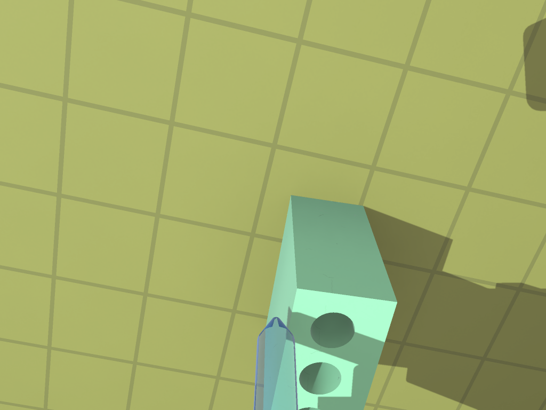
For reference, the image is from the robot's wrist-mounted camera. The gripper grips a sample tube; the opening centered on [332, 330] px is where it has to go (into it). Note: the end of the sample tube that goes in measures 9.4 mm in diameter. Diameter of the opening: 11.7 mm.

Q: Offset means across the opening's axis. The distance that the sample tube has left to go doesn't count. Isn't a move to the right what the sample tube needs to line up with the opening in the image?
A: Yes
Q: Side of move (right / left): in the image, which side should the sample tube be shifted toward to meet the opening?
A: Right
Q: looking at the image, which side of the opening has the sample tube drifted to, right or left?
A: left
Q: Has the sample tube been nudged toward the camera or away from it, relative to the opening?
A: Toward it
